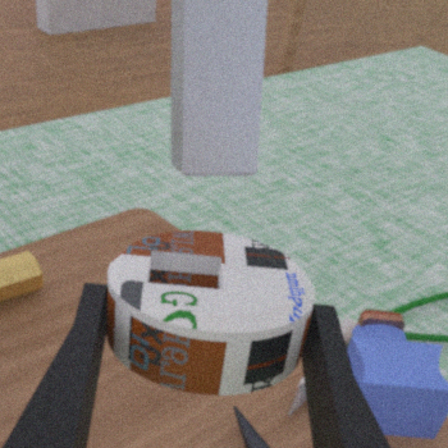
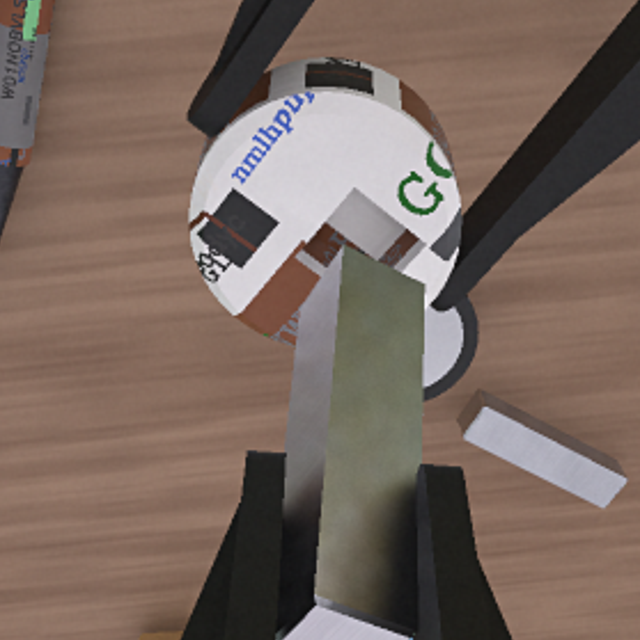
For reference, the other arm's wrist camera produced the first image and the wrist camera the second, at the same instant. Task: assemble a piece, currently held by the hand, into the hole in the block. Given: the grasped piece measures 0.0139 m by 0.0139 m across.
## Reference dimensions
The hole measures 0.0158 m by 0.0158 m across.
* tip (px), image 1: (212, 171)
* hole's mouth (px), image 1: (185, 269)
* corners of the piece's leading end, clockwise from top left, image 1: (175, 168), (235, 167), (251, 176), (185, 176)
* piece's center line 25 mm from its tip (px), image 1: (216, 22)
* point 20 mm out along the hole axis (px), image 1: (195, 177)
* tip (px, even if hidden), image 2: (361, 293)
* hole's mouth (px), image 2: (360, 251)
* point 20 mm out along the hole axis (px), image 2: (362, 311)
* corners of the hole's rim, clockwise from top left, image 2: (354, 186), (427, 244), (366, 310), (294, 257)
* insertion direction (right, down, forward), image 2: [0.01, -0.70, 0.72]
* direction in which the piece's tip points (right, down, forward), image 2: [0.06, -0.82, 0.57]
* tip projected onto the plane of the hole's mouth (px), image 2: (360, 225)
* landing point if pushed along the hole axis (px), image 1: (199, 277)
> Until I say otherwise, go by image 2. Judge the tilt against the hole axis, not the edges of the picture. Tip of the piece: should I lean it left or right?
Left.
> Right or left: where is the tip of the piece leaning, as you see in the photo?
right
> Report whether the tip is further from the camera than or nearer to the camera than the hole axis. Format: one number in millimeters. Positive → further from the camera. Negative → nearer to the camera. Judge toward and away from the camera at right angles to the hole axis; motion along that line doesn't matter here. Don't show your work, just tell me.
-4.5
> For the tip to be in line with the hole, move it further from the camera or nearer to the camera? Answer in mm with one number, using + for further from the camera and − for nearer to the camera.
4.5
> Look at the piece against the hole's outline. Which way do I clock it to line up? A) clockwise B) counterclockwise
A
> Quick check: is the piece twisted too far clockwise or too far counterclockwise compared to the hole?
counterclockwise
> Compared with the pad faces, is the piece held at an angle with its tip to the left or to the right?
right
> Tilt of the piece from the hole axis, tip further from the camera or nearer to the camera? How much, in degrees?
nearer, 11°
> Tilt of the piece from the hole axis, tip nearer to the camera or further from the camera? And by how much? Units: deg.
nearer, 11°
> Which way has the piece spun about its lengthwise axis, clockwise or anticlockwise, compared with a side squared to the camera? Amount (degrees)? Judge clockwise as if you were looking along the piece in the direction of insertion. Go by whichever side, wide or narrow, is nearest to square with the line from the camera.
clockwise, 27°
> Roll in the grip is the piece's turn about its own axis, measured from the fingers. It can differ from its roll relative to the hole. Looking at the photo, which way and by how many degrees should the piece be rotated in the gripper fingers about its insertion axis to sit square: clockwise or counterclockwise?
counterclockwise, 23°
